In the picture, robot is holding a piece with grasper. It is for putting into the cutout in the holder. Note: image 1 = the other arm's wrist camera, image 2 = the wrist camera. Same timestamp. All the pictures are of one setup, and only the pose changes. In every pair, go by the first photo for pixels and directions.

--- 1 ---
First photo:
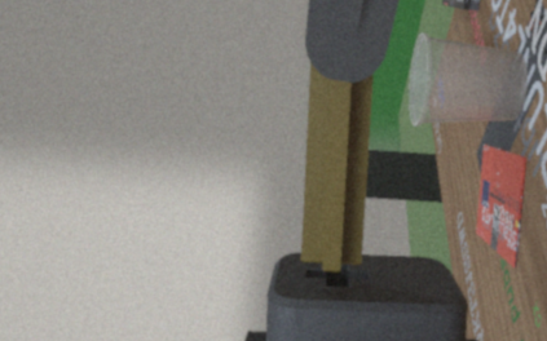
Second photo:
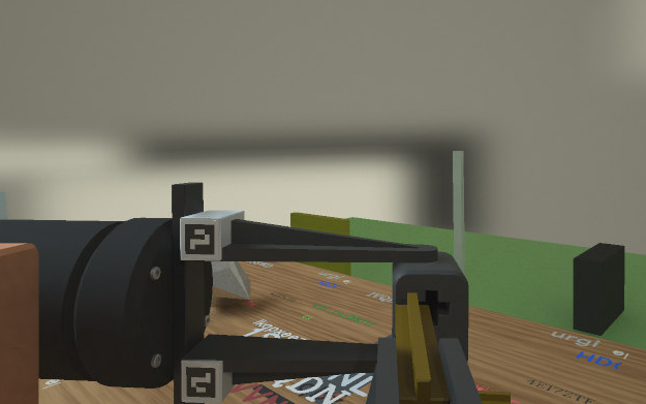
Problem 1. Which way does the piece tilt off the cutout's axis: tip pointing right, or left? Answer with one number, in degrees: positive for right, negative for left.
-1

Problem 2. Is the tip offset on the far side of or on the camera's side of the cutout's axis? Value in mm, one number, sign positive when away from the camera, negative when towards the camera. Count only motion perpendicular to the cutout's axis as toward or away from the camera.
-8

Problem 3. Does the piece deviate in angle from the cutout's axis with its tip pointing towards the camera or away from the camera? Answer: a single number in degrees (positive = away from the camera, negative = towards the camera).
0

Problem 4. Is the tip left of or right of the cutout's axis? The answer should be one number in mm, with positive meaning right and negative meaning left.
-1

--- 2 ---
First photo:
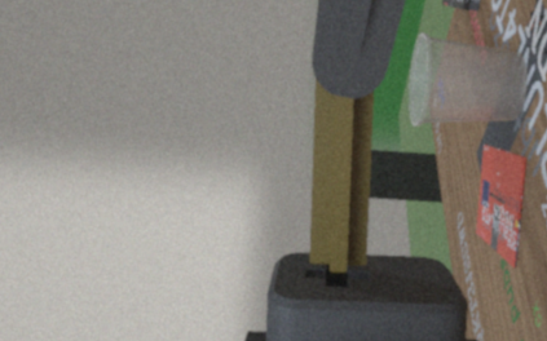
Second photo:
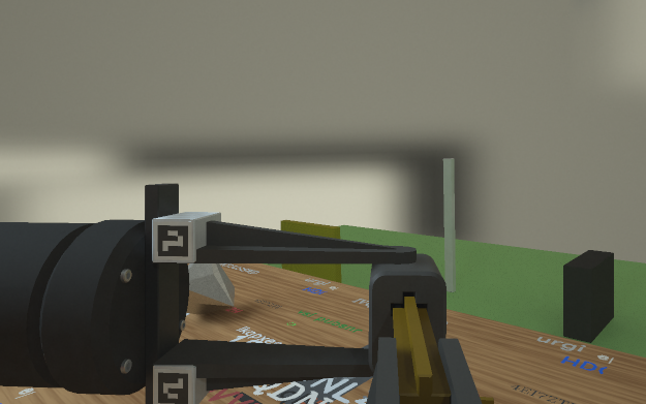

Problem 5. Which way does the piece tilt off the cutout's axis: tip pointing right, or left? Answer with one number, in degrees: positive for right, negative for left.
0

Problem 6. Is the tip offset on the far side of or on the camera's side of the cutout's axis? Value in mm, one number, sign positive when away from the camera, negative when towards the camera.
0

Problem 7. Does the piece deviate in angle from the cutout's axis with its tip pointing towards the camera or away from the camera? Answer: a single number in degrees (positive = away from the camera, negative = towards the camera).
0

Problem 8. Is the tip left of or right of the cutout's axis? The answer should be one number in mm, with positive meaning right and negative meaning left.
0

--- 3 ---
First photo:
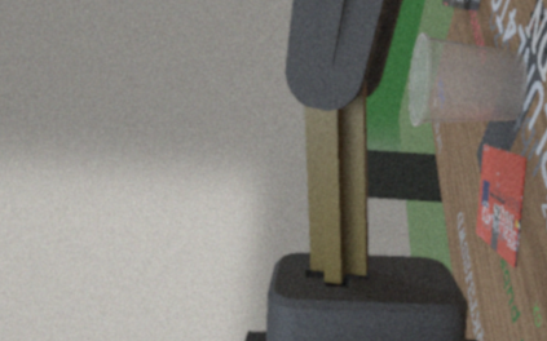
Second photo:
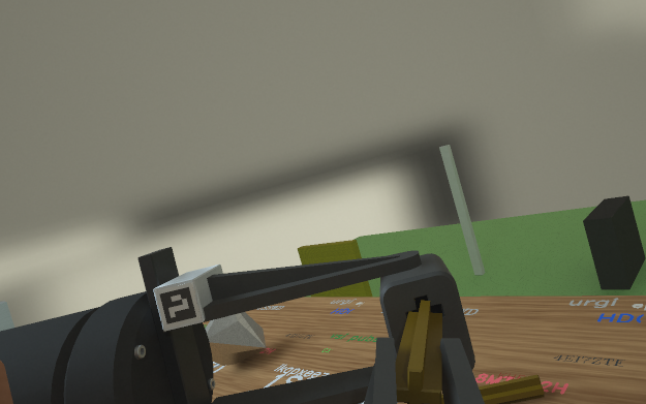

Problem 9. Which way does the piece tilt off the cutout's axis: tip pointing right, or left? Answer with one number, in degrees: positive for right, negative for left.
+3

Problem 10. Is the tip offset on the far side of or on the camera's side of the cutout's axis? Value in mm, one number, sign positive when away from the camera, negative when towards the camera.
0

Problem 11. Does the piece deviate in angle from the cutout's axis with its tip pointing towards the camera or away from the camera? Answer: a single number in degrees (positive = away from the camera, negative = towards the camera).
+7

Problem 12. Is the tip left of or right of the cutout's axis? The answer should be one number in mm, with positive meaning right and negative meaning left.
0

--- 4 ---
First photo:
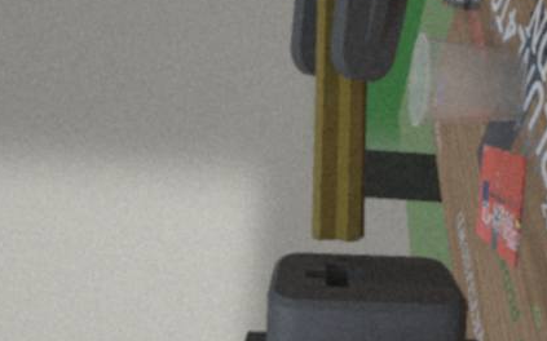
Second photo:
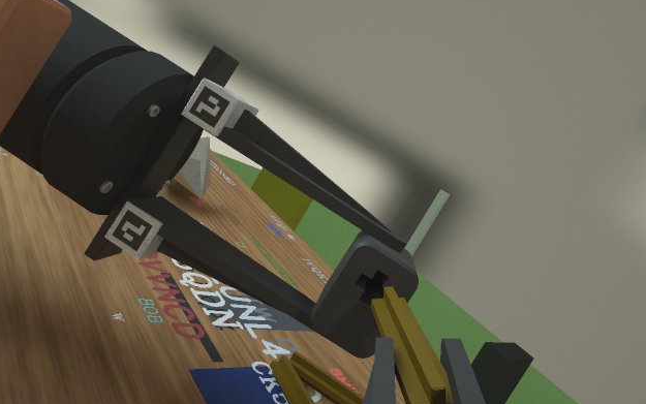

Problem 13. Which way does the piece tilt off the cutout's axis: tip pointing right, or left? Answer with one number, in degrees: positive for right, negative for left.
+1

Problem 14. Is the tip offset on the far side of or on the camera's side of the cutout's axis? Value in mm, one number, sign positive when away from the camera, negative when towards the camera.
+6

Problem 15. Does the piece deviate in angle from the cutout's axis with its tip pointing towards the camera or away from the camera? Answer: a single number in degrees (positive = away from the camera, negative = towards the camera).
-12

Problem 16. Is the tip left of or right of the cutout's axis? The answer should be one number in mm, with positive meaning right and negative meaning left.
0

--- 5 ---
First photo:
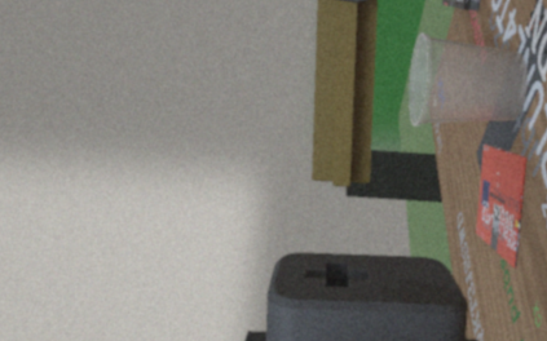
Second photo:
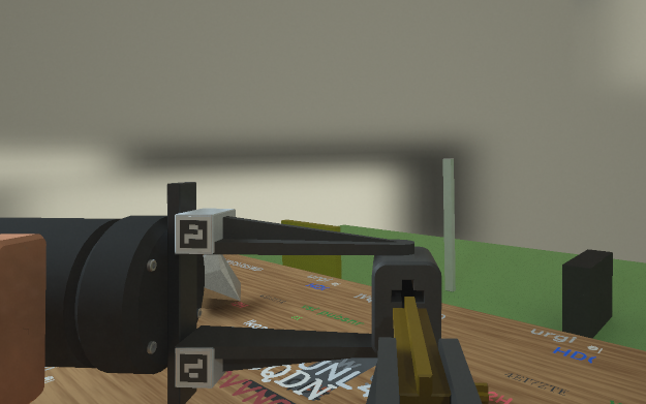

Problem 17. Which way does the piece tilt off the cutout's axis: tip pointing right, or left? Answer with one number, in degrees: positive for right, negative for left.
0

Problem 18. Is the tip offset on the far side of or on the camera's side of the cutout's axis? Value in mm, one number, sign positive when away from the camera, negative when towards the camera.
-1

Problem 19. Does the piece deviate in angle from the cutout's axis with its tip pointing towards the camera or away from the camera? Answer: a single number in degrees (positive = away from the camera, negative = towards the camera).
0

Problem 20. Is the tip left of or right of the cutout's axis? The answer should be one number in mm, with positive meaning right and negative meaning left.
0
